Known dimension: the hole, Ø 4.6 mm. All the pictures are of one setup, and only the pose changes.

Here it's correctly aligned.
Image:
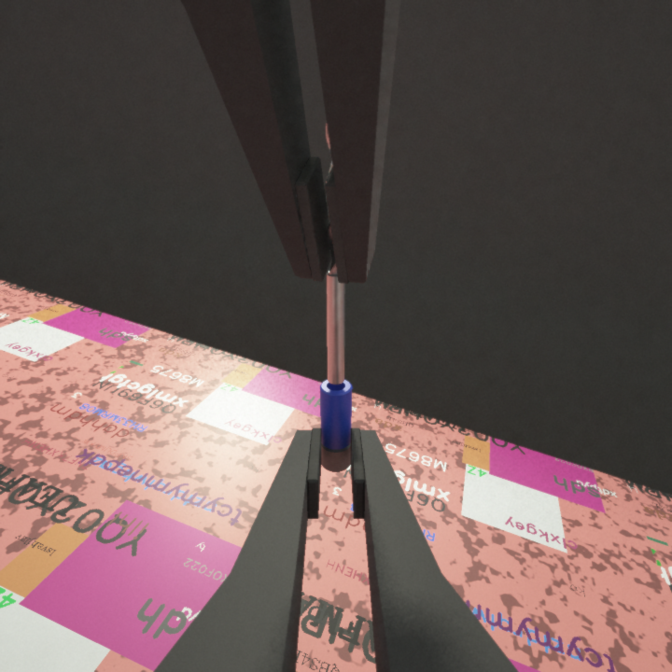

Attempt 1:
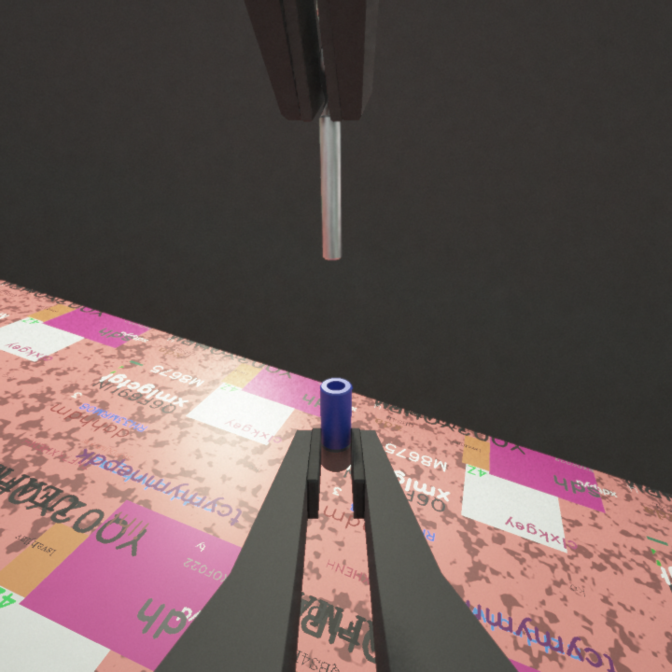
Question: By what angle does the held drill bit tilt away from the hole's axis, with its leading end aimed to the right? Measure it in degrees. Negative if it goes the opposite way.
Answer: 1.0

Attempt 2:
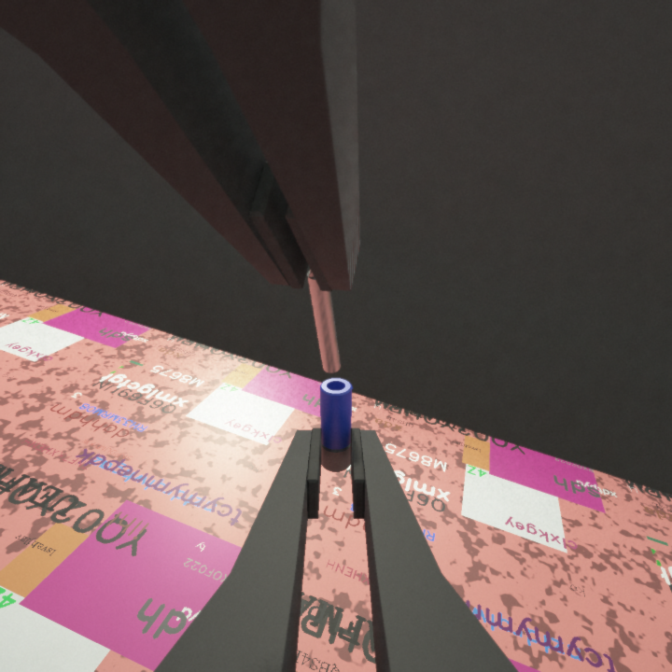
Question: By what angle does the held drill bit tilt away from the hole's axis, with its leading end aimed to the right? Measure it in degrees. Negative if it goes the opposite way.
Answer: 5.5

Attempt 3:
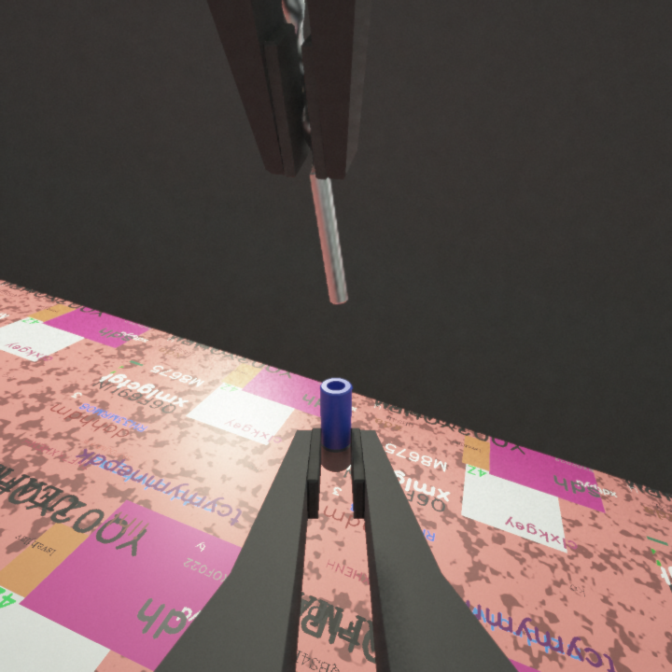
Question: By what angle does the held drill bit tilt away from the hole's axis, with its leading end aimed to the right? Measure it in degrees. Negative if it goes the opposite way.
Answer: 8.6

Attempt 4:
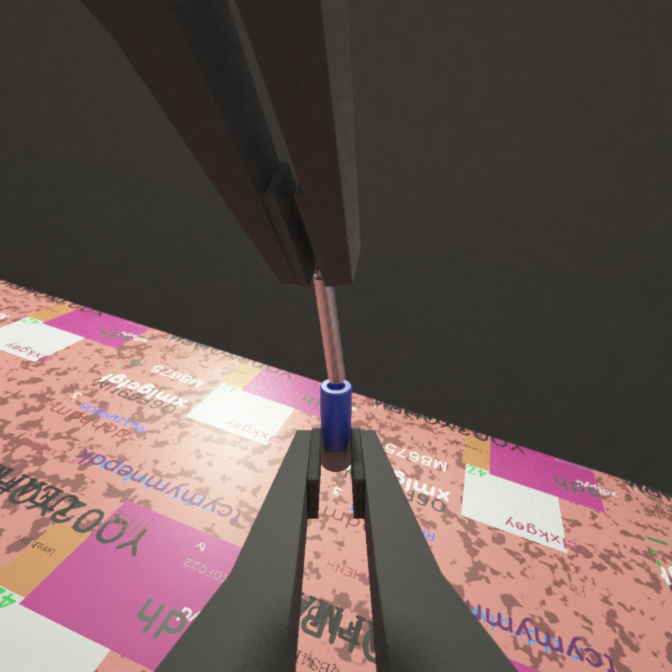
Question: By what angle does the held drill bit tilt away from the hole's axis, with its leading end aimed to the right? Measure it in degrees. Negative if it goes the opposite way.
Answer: 6.5

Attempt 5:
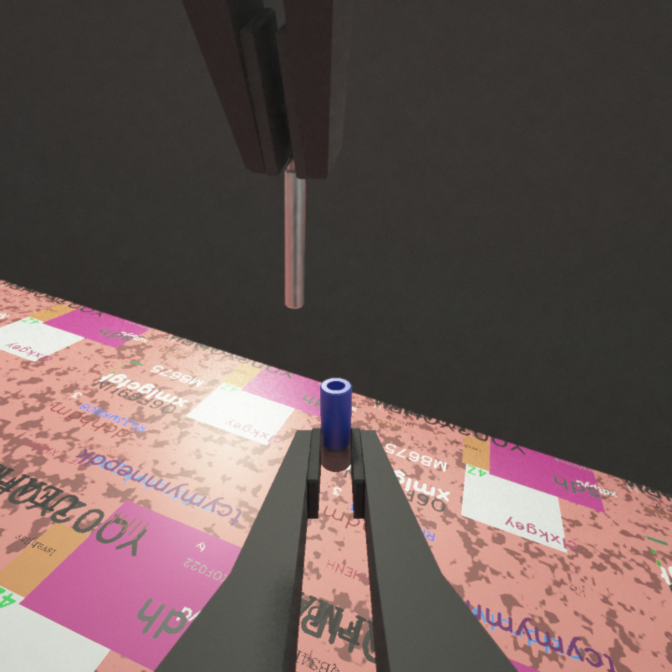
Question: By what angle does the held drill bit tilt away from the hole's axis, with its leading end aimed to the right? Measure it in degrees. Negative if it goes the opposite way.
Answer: -2.6

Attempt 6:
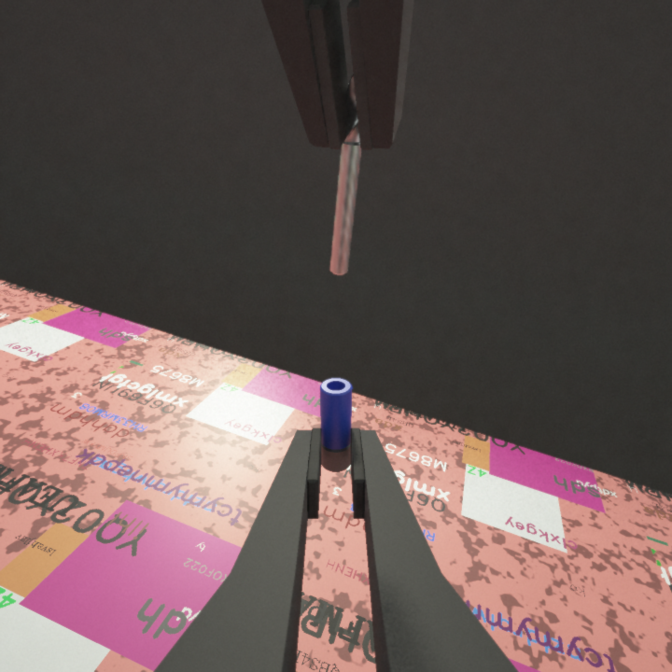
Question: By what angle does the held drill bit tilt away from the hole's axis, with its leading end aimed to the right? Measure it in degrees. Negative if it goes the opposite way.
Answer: -5.3

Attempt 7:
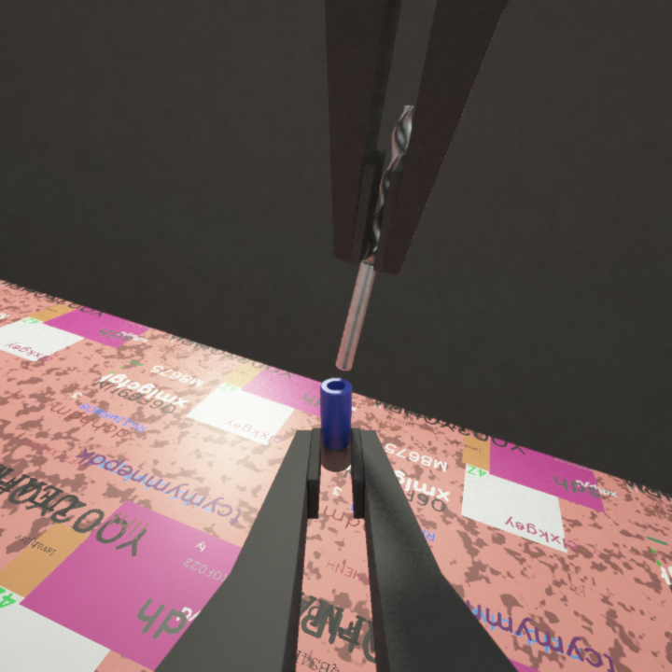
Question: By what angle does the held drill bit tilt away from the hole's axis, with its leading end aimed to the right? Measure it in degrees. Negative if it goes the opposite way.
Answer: -12.7
